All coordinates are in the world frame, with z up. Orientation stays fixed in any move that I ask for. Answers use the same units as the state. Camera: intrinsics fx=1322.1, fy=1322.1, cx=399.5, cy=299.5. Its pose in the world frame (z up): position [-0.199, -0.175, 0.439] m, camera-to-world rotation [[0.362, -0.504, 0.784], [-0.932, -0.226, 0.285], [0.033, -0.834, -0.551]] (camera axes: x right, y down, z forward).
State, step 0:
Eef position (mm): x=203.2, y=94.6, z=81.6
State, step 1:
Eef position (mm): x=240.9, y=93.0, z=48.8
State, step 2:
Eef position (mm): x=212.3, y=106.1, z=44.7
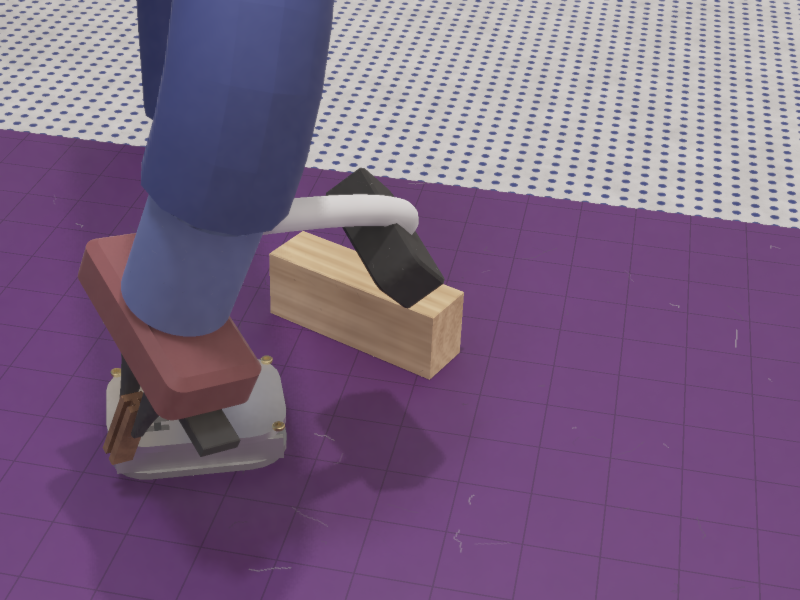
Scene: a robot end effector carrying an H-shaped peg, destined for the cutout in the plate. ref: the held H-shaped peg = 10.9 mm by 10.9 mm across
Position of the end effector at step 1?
x=240.9, y=93.0, z=48.8

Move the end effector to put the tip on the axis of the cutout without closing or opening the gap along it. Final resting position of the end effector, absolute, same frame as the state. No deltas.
x=243.0, y=102.2, z=44.7
